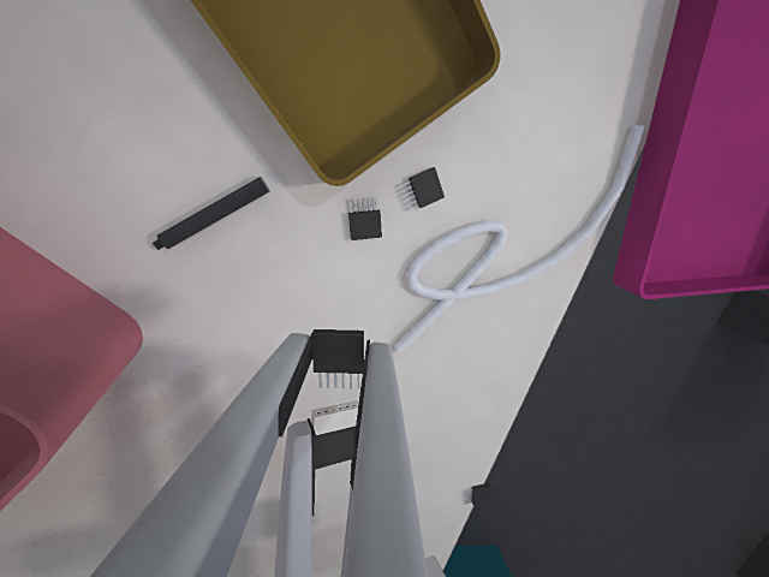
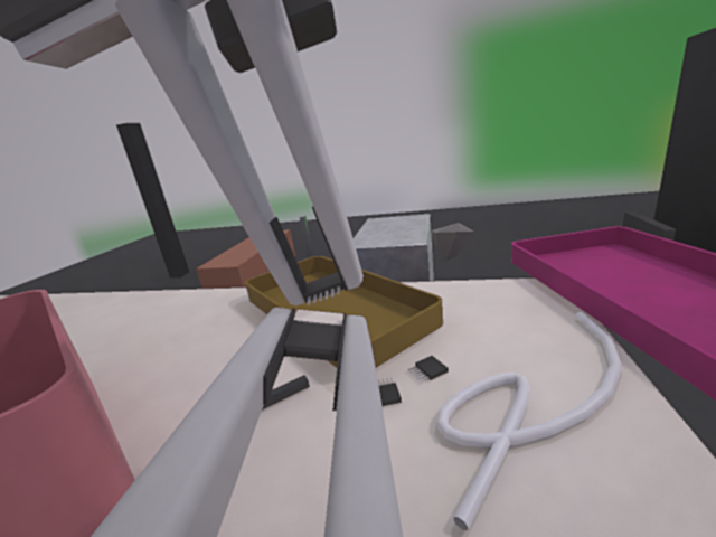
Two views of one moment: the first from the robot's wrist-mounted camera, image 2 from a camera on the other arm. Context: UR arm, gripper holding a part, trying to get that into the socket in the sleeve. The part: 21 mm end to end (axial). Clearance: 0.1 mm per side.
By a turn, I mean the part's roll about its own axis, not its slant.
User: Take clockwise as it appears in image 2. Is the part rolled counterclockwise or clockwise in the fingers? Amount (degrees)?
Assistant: 0°
